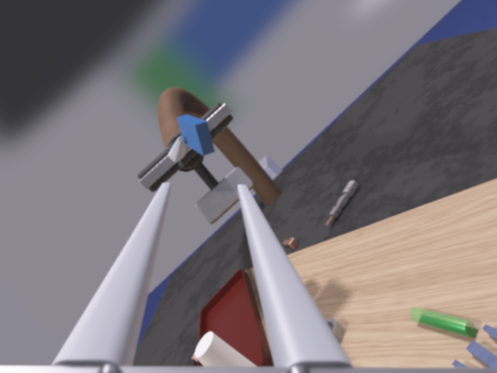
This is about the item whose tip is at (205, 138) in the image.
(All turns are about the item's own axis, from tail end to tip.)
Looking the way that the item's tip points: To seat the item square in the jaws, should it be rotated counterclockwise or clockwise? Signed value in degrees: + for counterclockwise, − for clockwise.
-24
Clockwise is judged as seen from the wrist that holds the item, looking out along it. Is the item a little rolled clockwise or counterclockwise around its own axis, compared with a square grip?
Counterclockwise
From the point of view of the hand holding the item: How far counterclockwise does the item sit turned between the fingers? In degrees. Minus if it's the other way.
+24
